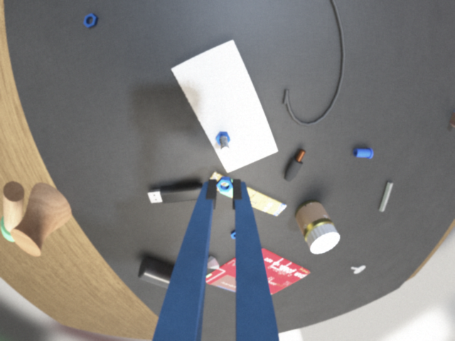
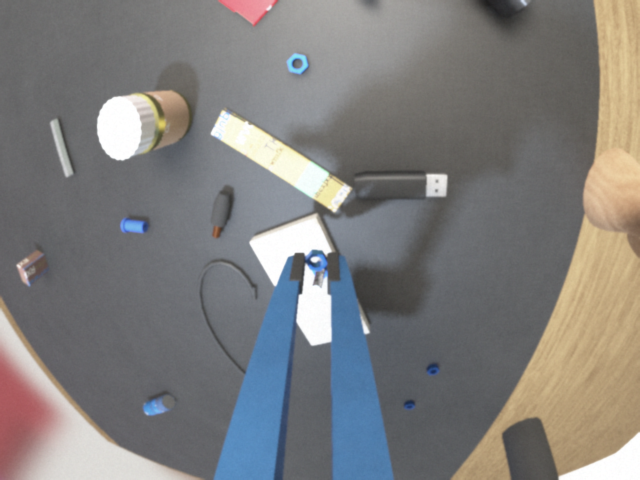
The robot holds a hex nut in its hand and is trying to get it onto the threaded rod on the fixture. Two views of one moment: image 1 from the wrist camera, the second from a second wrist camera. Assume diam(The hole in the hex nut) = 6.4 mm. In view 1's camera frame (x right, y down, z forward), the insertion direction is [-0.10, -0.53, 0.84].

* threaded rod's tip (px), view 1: [225, 151]
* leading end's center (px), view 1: [225, 182]
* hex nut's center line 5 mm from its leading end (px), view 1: [224, 186]
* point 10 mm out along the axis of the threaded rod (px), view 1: [227, 158]
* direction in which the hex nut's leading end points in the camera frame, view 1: [0.02, -0.50, 0.87]
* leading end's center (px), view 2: [316, 257]
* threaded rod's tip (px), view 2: [316, 290]
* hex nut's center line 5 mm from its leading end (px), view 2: [316, 262]
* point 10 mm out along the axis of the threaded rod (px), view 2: [313, 301]
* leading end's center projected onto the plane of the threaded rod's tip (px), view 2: [317, 254]
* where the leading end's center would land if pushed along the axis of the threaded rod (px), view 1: [224, 179]
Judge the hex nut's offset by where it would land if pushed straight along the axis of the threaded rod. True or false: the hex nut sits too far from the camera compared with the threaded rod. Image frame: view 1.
True
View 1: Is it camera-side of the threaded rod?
No.
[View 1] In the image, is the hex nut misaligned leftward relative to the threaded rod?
Yes
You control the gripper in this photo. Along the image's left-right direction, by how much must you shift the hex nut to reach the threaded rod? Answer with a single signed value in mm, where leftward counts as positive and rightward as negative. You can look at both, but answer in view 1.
-3.9 mm
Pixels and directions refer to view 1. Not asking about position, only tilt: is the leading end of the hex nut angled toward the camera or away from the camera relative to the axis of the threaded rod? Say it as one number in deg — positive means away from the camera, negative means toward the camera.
3
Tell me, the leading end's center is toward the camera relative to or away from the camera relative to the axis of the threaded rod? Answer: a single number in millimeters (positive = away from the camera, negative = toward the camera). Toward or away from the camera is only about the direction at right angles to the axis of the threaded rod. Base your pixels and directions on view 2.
-22.7
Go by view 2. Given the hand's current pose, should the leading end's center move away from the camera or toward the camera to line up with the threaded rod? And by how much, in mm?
away, 22.7 mm
